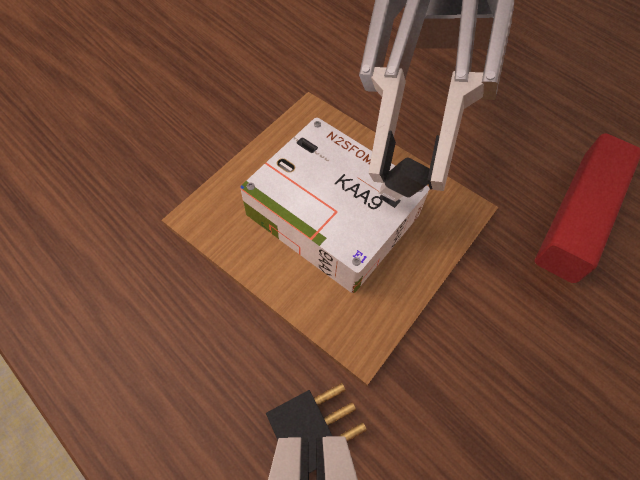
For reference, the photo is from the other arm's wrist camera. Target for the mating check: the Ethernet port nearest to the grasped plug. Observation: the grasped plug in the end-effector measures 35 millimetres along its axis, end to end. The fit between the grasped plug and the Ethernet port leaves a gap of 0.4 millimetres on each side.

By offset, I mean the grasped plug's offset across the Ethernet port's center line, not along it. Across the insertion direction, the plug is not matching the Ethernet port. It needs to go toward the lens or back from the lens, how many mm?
Back from the lens, 5.2 mm.
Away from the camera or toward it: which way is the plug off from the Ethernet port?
toward
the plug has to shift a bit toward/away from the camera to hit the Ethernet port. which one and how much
away, 5.2 mm
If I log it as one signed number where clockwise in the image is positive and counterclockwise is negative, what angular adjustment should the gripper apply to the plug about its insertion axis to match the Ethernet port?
20°
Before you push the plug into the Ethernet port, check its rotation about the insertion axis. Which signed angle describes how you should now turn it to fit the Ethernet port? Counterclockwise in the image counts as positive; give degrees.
-20°
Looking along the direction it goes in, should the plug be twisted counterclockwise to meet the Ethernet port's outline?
No.
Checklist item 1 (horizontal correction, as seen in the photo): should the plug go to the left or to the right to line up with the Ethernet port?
Right
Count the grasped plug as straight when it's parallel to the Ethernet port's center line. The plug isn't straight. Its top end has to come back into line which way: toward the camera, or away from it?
away
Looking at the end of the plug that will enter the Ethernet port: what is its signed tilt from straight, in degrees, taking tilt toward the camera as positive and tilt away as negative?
-9°
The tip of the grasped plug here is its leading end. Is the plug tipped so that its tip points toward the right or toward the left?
Its tip points toward the left.
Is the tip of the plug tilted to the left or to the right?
The tip is tilted to the left.
